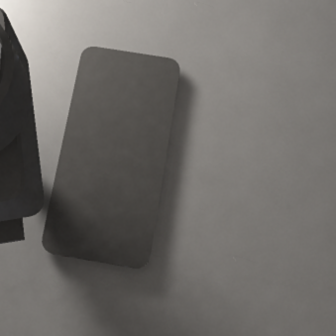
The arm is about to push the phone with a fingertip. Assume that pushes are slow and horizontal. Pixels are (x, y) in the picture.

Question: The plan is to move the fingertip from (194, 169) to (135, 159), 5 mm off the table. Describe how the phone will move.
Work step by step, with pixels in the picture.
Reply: In the picture, it goes mostly left.
The center of mass is at (114, 152).
The push's line passes through the center of mass.
Pushing left, through the center of mass, slides it with almost no turn.
Answer: It slides along with almost no turn.
